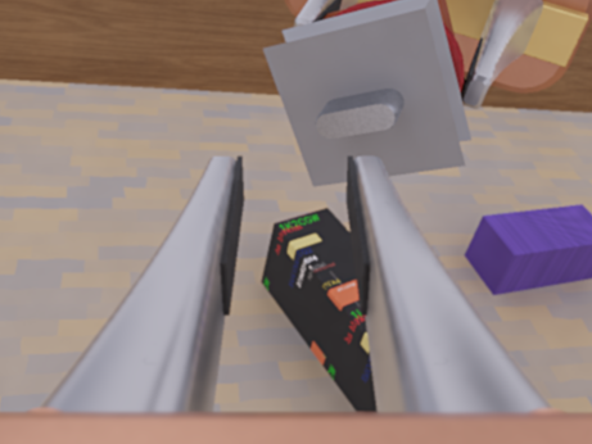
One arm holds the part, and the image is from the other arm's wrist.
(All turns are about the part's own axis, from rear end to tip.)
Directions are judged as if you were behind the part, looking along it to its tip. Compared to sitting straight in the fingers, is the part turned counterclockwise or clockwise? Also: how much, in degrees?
32 degrees clockwise

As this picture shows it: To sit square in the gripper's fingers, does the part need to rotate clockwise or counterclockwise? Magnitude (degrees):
32 degrees clockwise

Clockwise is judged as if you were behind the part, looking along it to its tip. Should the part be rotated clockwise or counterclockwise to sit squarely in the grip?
Counterclockwise
